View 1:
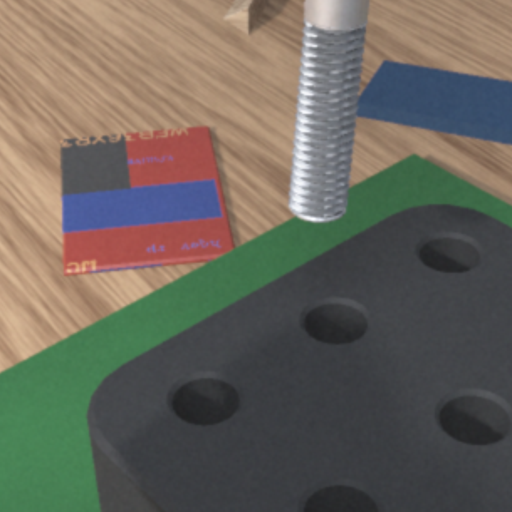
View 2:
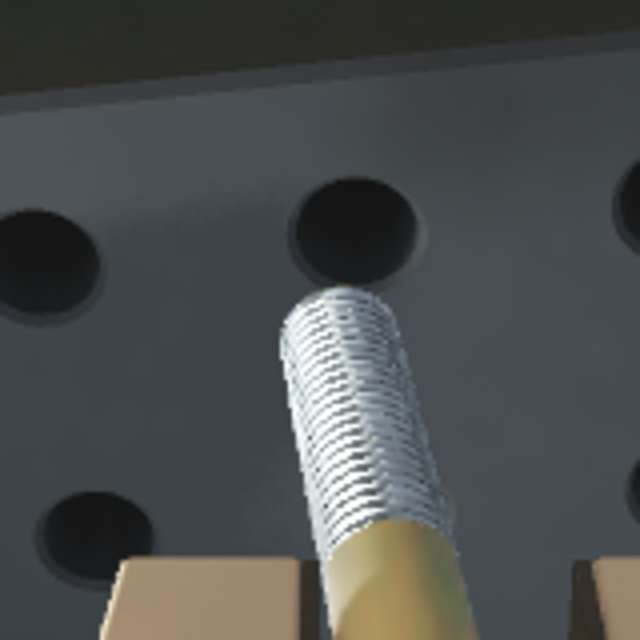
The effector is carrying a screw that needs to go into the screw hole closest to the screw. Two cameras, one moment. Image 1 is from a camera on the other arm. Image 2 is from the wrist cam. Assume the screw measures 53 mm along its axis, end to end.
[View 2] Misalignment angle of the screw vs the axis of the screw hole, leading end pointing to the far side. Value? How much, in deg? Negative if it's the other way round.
2
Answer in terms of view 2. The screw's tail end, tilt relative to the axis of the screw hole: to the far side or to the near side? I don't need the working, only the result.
near side
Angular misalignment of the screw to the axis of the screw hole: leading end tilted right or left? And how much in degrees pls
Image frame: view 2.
left, 6 degrees
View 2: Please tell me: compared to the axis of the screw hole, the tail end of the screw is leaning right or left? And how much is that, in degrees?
right, 6 degrees
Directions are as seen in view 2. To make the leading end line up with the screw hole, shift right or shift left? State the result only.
right
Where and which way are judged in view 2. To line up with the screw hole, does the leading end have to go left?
no
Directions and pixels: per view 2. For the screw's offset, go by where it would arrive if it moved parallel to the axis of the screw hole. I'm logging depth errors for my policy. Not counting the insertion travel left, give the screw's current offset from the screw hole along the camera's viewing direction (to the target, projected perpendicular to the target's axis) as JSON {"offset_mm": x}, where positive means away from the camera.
{"offset_mm": -3}
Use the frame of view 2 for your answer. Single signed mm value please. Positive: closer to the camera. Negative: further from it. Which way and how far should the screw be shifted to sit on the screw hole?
-3
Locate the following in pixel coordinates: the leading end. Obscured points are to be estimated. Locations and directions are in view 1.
(317, 208)
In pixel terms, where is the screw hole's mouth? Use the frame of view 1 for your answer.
(335, 320)
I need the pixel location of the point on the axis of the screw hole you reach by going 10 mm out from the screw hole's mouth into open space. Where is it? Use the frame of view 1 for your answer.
(337, 265)
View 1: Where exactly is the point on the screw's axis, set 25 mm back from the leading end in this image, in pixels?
(334, 33)
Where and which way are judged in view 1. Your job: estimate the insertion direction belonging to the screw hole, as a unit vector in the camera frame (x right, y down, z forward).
[0.05, 0.78, 0.63]
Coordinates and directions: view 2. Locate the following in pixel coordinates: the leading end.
(338, 335)
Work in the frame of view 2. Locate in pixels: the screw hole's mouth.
(357, 236)
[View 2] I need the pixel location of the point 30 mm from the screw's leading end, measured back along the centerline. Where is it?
(398, 607)
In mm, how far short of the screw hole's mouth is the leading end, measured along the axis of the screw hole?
18 mm
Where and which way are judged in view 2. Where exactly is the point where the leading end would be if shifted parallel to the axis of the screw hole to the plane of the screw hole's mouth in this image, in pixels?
(338, 201)
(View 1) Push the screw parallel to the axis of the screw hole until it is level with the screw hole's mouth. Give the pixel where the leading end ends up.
(315, 313)
